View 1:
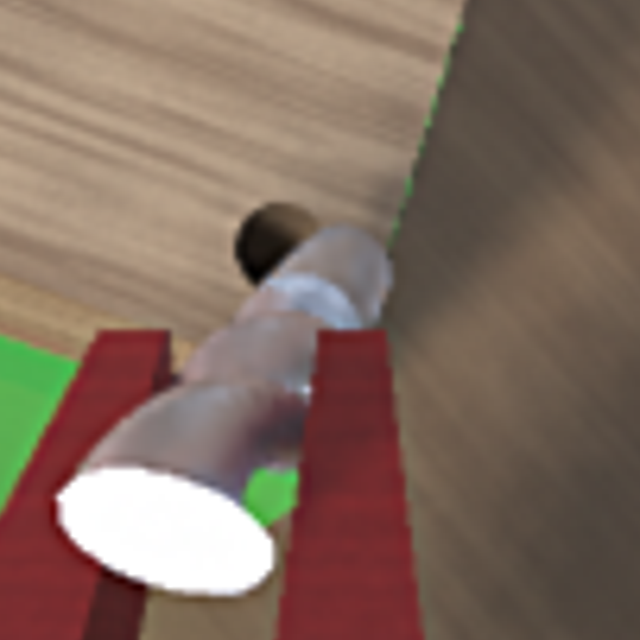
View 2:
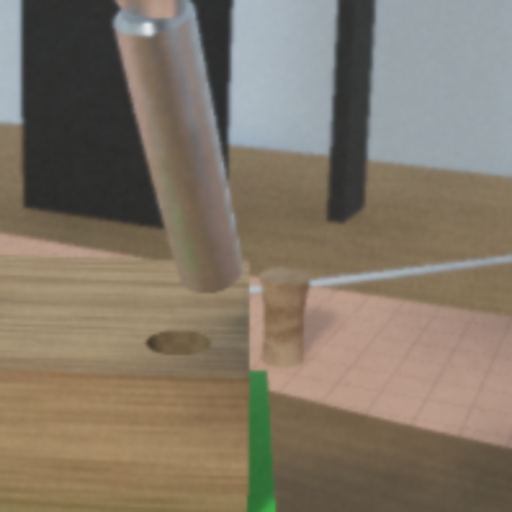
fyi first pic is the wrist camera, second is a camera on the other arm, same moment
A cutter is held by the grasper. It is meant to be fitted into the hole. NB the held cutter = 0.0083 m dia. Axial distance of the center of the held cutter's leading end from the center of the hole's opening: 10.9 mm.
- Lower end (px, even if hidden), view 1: (342, 273)
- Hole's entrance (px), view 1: (282, 248)
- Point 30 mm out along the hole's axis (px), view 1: (357, 145)
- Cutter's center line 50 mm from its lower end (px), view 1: (272, 376)
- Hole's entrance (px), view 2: (178, 342)
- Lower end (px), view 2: (212, 274)
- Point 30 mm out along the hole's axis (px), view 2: (179, 118)
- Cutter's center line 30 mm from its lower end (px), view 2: (165, 70)
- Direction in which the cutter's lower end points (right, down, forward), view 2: [0.09, 0.75, 0.66]
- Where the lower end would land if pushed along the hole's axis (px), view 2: (211, 354)
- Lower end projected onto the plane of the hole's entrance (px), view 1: (315, 304)
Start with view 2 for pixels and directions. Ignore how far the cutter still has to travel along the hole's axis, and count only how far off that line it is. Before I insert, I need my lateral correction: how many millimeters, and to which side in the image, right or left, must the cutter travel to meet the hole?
4.4 mm, left
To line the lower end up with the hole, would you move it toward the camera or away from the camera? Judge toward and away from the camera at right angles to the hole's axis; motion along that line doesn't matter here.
Away
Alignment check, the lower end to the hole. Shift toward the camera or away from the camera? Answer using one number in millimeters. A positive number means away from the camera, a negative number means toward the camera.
4.0
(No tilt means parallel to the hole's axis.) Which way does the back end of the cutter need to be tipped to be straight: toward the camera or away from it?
The back end needs to be tipped away from the camera.
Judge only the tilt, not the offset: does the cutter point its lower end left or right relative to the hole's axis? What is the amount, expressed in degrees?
Right, 10.8 degrees
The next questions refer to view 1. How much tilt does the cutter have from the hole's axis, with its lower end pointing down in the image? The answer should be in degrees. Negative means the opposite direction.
-21.4
